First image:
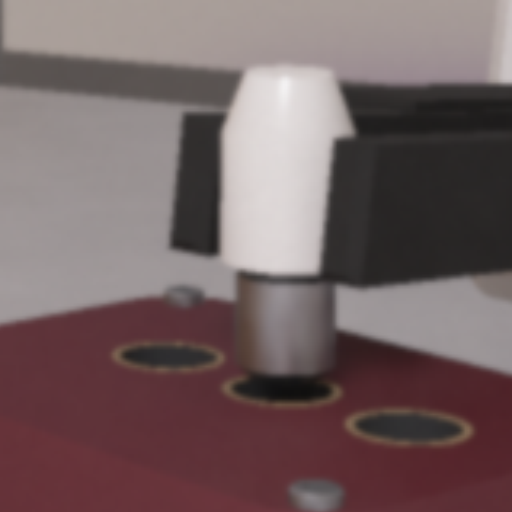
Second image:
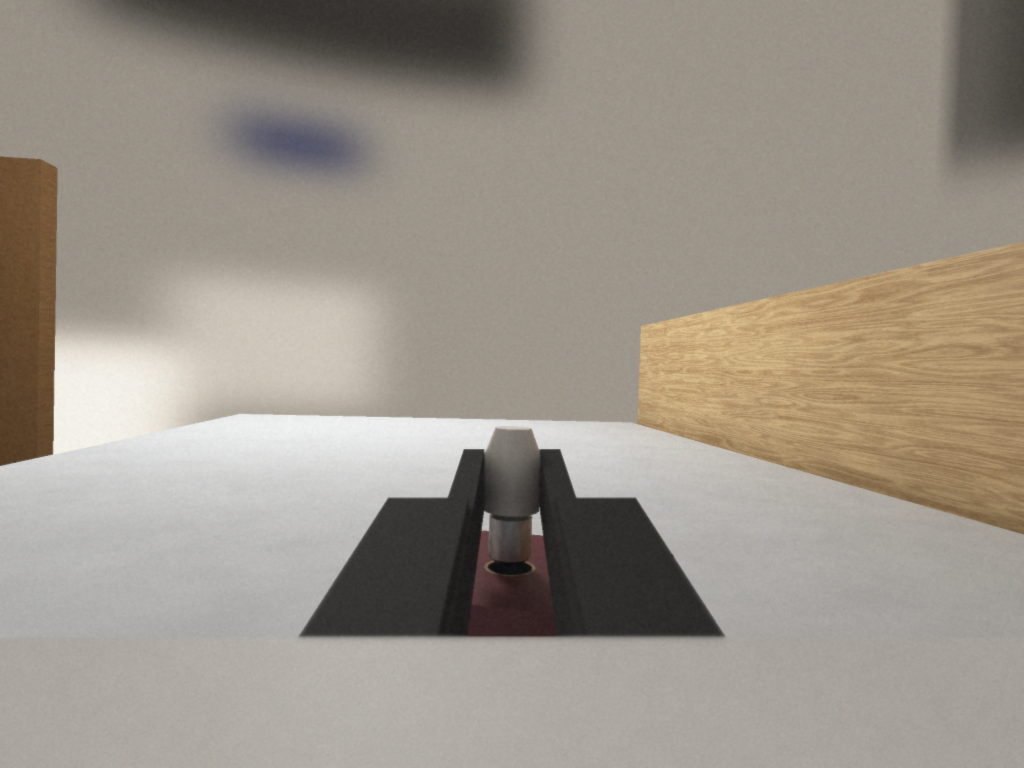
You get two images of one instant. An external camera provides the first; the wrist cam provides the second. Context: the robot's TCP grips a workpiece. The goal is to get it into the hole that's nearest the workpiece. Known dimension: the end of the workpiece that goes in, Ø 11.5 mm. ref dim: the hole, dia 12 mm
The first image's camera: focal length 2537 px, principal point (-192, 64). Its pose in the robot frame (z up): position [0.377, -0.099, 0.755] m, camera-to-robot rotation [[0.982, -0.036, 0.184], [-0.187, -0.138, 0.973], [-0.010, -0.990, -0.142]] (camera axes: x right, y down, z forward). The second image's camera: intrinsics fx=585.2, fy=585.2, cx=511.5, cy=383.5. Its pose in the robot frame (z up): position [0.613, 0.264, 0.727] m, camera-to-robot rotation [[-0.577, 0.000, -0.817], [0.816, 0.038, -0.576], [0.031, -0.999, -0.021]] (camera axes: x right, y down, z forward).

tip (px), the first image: (284, 376)
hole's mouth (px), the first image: (282, 390)
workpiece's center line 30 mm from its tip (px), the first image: (288, 123)
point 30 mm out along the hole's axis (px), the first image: (286, 137)
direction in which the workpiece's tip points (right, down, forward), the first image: [0.01, 0.99, 0.14]
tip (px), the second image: (509, 561)
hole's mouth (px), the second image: (509, 567)
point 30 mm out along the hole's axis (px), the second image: (513, 456)
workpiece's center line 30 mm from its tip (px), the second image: (512, 450)
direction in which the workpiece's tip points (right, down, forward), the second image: [-0.03, 1.00, 0.02]
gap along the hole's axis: 1.6 mm
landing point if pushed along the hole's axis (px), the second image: (509, 567)
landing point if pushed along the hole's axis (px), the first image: (283, 390)
